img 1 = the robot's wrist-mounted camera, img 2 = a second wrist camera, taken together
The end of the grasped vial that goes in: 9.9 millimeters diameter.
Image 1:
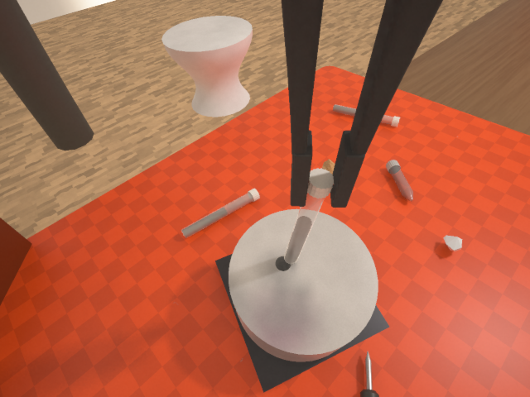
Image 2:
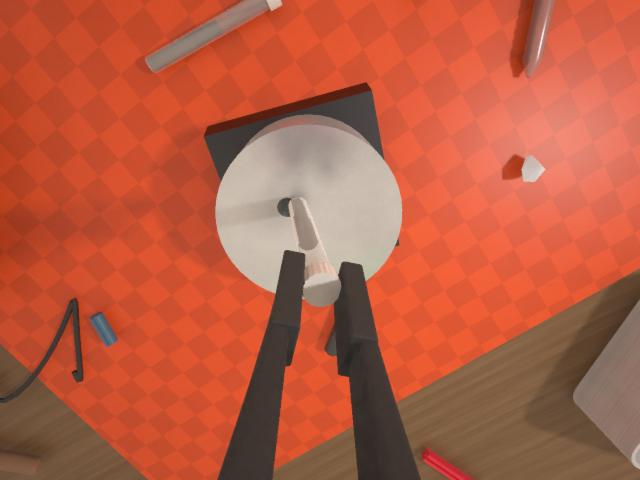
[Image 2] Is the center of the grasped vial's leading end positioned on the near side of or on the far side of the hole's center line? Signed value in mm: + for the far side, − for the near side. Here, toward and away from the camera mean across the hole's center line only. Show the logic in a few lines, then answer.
Image 2: tip at [297, 205], hole at [287, 207]
Image 1: tip at [290, 258], hole at [283, 263]
Let g be the gap along the axis, d the offset away from image 2's camera, and s the offset to the right in image 2
s ≈ 5.3 mm
In image 2 it looks -1.9 mm out along the axis: 0.34 g + 0.94 d - 0.04 s = -1.9
In image 1 it looks 4.3 mm out along the axis: 0.36 g - 0.92 d + 0.17 s = 4.3
Solving: g = 2.5 mm, d = -2.7 mm
Final answer: -2.7
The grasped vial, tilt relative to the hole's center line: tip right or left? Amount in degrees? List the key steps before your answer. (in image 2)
Tip at [297, 205]
50 mm back along its center line: [308, 243]
If it were straight, that would be at [295, 247]
The difference has a component of 13.0 px right
At about 2.52 px/mm, that's 13.0 / 2.52 = 5.2 mm
Its tail end leans asin(5.2 / 50) = 6° that way, so its tip points left
Final answer: Left, 6 deg
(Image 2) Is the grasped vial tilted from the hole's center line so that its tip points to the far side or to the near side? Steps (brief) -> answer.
Tip at [297, 205]
50 mm back along its center line: [308, 243]
If it were straight, that would be at [295, 247]
The difference has a component of 4.9 px to the near side
At about 2.27 px/mm, that's 4.9 / 2.27 = 2.2 mm
Its tail end leans asin(2.2 / 50) = 3° that way, so its tip points to the far side
Final answer: Far side
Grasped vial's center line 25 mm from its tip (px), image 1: [297, 241]
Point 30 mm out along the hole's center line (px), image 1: [285, 245]
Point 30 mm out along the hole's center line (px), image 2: [284, 229]
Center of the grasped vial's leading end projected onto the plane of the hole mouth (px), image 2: [297, 203]
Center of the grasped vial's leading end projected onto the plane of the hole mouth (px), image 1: [290, 259]
